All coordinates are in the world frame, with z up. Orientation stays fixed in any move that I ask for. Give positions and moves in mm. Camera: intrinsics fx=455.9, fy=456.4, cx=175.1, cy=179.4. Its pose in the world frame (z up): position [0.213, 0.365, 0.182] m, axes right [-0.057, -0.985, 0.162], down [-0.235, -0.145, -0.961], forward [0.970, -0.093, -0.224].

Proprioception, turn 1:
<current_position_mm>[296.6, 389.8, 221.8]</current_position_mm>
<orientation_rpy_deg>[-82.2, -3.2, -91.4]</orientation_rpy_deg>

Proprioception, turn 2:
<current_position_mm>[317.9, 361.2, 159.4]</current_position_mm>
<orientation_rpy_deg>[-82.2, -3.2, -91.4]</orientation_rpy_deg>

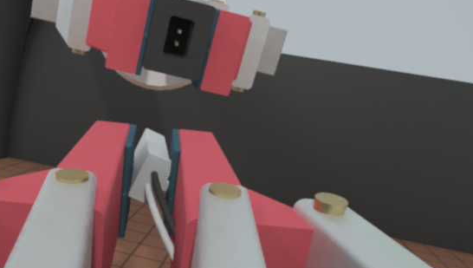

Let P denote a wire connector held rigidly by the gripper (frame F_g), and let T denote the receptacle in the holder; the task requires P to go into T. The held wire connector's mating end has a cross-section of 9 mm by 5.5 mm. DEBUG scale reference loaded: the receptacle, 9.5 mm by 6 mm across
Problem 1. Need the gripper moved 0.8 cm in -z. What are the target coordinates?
[317.9, 361.2, 151.4]

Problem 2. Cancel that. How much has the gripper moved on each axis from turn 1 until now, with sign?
[21.3, -28.6, -62.4]
